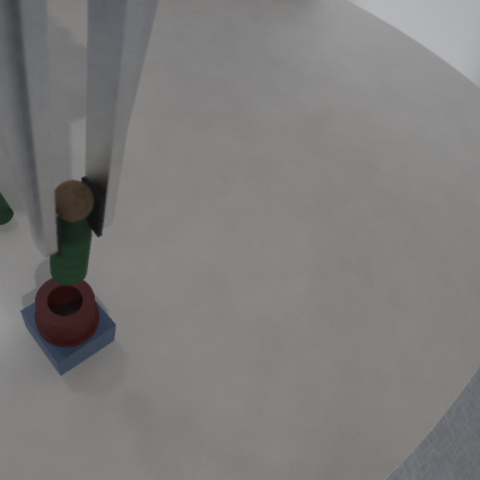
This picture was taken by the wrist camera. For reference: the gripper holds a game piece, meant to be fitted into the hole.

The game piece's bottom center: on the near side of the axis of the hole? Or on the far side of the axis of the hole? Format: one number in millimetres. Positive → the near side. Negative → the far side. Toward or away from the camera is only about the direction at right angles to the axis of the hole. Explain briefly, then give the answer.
Bottom at (68, 270), hole at (64, 300)
Gap along the axis ≈ 28.3 mm
Pushed straight in, it lands at (72, 306)
Its miss has a component of 7.0 px to the near side
Scale that way ≈ 1.99 px/mm
Offset = 7.0 / 1.99 = 3.5 mm
Answer: 3.5
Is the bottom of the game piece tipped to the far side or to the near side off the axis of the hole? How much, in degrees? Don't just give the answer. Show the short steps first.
If it were straight, the game piece would be seen about 34° from end-on
It's seen about 33° from end-on
Its top leans 34 - 33 = 1° to the near side, so its bottom points to the far side
Answer: Far side, 1 degree
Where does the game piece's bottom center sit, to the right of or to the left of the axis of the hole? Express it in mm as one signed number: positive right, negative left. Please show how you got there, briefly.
Bottom at (68, 270), hole at (64, 300)
Gap along the axis ≈ 28.3 mm
Pushed straight in, it lands at (72, 306)
Its miss has a component of 6.7 px right
Scale that way ≈ 2.29 px/mm
Offset = 6.7 / 2.29 = 2.9 mm
Answer: 2.9
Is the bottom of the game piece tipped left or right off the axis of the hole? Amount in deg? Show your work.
Bottom at (68, 270)
30 mm back along its center line: (71, 217)
If it were straight, that would be at (63, 217)
The difference has a component of 8.5 px right
At about 3.2 px/mm, that's 8.5 / 3.2 = 2.7 mm
Its top leans asin(2.7 / 30) = 5° that way, so its bottom points left
Answer: Left, 5 degrees
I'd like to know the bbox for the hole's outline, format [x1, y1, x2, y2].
[47, 285, 82, 316]
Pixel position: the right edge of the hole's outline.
(82, 298)
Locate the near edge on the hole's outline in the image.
(66, 316)
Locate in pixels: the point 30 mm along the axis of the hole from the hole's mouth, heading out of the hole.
(59, 261)
